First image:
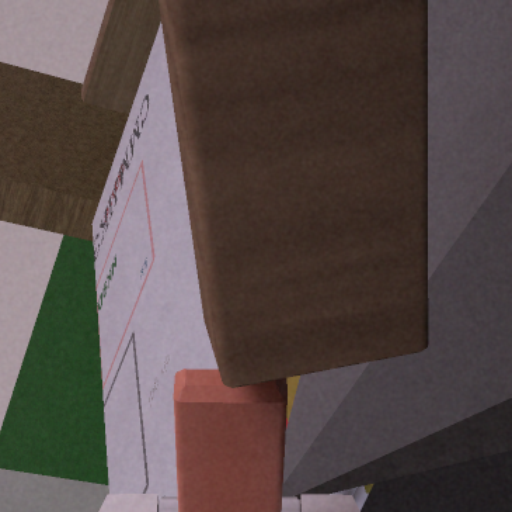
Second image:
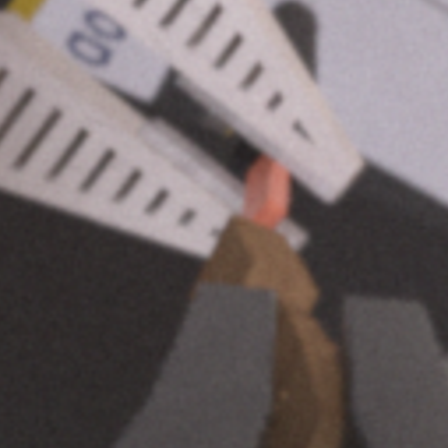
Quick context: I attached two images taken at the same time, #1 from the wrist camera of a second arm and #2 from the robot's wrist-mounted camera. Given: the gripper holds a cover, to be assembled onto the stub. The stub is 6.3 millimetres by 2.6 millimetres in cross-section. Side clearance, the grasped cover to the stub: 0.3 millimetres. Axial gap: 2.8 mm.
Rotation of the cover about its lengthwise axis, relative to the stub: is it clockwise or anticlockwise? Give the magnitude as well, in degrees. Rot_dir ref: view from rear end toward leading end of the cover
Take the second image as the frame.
11° anticlockwise
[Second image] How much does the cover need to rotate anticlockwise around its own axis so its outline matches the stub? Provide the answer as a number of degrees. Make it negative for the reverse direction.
-11
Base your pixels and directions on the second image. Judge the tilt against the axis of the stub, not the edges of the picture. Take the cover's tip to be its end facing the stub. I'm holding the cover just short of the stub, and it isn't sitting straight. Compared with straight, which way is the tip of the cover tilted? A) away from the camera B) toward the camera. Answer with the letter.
A
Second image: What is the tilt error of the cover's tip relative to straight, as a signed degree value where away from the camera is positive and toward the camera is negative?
+3°
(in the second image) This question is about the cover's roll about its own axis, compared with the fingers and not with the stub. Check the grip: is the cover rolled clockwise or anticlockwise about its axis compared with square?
clockwise
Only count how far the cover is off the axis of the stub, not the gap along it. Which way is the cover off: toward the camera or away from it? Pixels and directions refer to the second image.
Away from the camera, 4.0 mm.
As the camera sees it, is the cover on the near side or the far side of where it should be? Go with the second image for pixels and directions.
the far side
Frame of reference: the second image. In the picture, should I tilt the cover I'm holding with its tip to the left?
No
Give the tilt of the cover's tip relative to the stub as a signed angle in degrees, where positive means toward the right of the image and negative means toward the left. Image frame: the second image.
-9°
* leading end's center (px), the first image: (312, 335)
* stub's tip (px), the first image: (230, 377)
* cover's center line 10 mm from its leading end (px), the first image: (299, 164)
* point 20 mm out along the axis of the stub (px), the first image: (232, 33)
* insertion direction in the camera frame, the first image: [0.01, 0.72, 0.69]
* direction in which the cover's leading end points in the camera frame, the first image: [0.12, 0.79, 0.60]
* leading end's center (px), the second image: (238, 266)
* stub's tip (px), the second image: (261, 228)
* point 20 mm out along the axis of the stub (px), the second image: (254, 281)
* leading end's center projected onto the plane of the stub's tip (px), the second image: (239, 259)
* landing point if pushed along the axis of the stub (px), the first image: (309, 374)
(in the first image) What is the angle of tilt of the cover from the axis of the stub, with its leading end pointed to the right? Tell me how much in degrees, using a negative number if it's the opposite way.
7
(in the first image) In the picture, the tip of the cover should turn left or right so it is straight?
left
